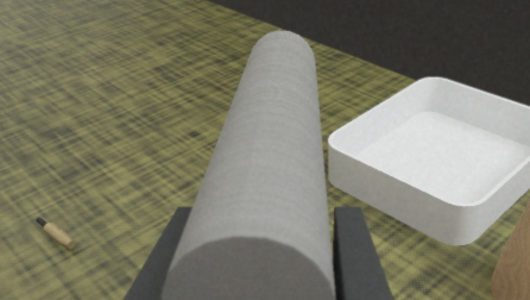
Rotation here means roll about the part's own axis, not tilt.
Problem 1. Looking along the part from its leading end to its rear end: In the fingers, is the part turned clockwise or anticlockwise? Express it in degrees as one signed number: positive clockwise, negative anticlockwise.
5
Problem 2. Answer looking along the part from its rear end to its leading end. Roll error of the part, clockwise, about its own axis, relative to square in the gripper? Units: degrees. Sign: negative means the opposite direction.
-5
